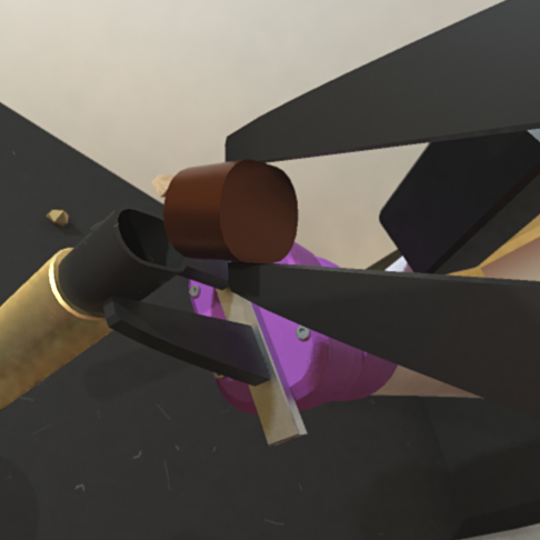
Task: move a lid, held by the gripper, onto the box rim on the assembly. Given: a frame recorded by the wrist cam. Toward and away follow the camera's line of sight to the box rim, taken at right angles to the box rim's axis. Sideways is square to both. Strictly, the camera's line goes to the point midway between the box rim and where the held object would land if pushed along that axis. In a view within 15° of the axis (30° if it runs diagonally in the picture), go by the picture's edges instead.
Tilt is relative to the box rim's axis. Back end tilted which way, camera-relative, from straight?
Toward the camera.

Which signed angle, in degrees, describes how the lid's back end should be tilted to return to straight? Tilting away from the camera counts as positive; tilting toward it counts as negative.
+24°

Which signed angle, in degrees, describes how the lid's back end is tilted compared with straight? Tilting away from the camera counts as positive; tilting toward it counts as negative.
-24°

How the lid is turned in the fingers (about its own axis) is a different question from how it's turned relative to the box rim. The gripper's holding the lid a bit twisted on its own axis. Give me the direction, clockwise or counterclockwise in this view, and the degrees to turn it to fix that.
Counterclockwise, 6°

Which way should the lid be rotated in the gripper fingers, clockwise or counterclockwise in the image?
Counterclockwise

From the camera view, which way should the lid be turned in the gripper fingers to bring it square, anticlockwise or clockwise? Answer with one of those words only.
anticlockwise

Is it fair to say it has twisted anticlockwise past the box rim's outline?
Yes

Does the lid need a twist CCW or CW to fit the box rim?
It needs a 9° twist CW.

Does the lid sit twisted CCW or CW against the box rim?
It sits twisted 9° CCW.

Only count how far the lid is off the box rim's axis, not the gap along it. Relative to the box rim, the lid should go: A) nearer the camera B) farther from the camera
A

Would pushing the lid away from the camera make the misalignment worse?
Yes

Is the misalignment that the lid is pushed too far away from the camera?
Yes

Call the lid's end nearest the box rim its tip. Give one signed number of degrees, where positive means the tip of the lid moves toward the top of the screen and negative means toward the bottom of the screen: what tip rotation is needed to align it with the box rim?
-25

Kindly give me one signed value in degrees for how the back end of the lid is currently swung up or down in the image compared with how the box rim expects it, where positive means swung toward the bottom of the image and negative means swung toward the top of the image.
+25°

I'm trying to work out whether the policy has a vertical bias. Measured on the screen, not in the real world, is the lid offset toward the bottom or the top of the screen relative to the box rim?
Bottom
